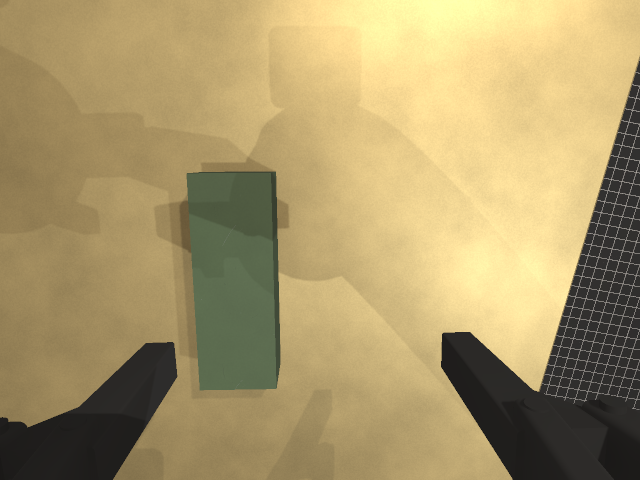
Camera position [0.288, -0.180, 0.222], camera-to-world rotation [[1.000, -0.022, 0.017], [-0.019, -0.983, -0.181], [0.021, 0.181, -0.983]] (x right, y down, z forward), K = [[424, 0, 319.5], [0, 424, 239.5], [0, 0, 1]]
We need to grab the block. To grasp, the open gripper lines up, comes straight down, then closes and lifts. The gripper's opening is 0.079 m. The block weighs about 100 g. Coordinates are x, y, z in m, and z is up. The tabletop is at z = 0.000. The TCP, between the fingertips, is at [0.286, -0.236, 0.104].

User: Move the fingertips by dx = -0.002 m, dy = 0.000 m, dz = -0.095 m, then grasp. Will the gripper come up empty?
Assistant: Yes.

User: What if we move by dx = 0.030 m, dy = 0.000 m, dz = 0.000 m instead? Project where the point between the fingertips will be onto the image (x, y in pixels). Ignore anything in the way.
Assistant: [411, 352]

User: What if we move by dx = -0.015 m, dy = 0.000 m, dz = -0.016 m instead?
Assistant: [265, 334]
